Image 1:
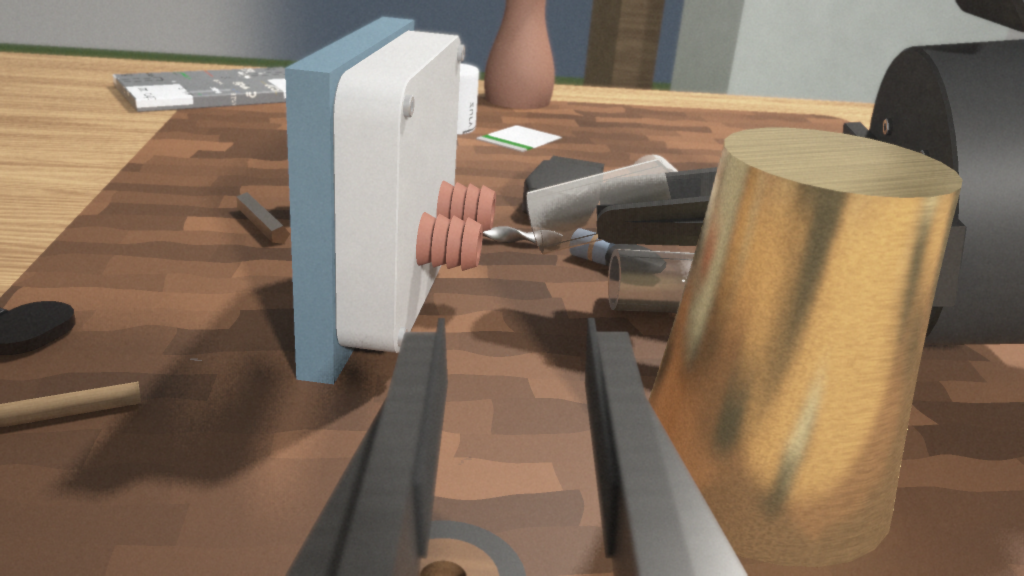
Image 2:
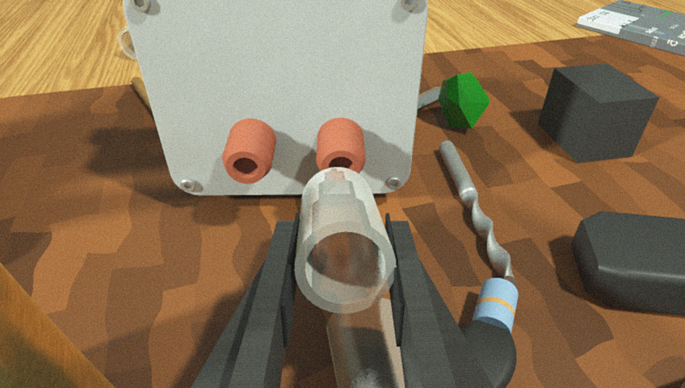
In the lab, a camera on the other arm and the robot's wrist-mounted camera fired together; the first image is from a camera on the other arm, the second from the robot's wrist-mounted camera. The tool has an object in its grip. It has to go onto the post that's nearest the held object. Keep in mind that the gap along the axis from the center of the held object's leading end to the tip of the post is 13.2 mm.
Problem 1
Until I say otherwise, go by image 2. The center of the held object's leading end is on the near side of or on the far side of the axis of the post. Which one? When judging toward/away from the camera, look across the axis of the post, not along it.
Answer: Far side

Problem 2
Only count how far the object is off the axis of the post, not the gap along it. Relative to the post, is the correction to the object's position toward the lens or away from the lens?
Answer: Toward the lens

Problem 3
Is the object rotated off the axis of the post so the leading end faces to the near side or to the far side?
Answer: Far side

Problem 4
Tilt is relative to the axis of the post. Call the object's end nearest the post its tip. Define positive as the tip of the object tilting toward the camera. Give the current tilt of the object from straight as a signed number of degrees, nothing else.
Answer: -21

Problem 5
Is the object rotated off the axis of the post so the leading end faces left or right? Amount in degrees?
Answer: Left, 2°

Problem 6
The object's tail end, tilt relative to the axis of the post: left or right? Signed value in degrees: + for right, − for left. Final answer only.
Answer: +2
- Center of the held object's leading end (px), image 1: x=535, y=223
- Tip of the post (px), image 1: x=493, y=210
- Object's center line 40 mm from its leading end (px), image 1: x=666, y=190
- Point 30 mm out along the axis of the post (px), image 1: x=591, y=222
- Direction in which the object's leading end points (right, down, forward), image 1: [-0.96, 0.23, 0.18]
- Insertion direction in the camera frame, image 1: [-0.99, -0.12, 0.06]
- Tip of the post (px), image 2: x=341, y=167
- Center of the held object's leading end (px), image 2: x=337, y=201
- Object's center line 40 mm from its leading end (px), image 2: x=345, y=267
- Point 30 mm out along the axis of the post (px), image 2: x=342, y=238
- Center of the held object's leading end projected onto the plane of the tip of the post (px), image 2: x=336, y=172
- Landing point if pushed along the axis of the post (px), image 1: x=492, y=218
